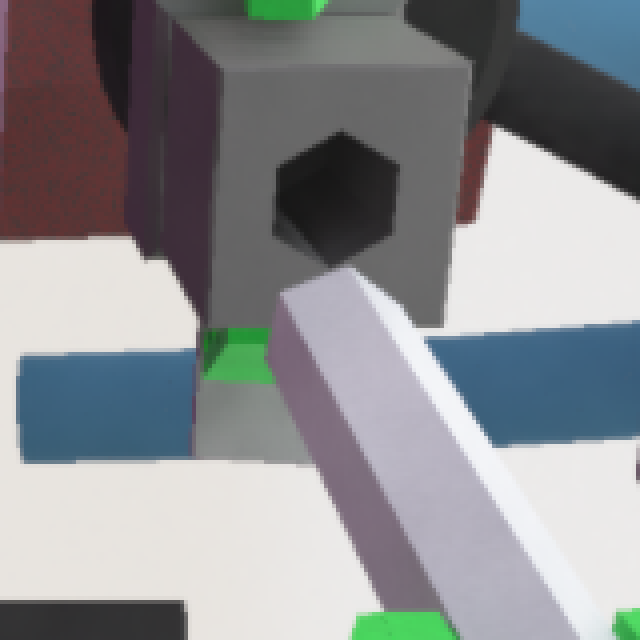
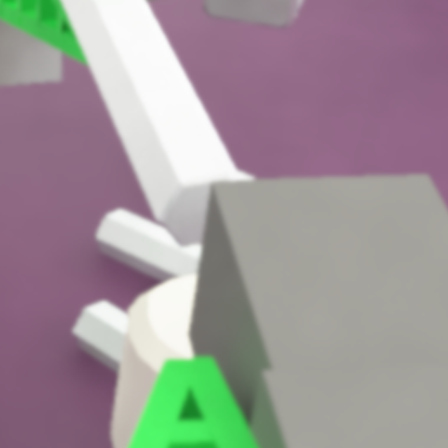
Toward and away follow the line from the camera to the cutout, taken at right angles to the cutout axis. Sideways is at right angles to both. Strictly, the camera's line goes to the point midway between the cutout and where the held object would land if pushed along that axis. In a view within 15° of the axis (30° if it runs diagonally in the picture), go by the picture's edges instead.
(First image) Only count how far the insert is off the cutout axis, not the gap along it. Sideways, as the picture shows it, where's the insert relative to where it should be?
Too far left

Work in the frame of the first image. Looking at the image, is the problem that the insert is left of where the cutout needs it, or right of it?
It's left of it.

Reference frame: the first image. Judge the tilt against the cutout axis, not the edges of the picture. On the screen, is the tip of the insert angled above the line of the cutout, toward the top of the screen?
Yes

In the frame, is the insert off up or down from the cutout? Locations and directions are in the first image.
down

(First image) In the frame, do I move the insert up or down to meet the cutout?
up

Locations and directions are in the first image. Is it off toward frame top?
No

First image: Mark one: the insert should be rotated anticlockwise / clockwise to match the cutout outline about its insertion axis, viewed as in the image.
anticlockwise

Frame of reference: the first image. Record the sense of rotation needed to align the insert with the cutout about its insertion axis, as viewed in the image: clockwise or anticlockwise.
anticlockwise

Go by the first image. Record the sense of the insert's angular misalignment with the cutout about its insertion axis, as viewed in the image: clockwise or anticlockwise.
clockwise
